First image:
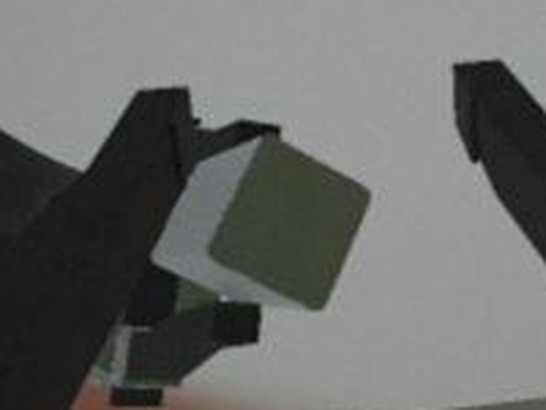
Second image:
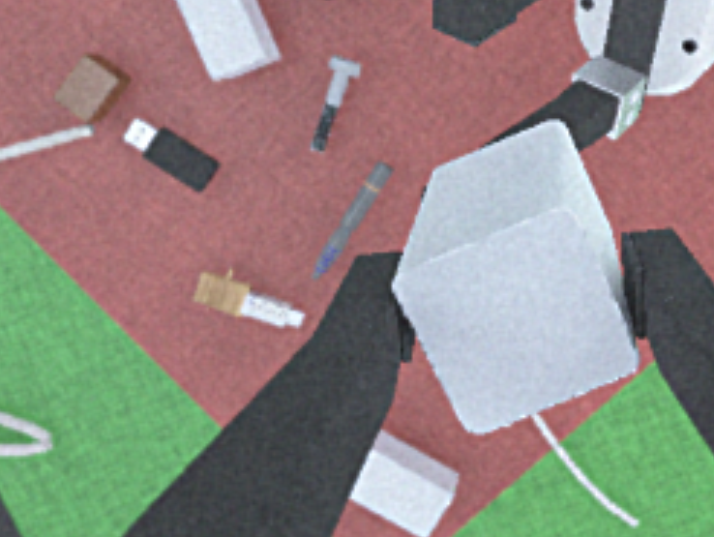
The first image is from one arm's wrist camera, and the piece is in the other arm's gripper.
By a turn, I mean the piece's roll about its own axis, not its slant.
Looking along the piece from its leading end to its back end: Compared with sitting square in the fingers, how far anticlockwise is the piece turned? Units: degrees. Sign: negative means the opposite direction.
-20
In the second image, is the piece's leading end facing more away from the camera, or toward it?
Away
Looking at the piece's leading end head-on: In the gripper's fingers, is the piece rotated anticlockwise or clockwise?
Clockwise
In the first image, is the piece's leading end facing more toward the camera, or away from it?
Toward
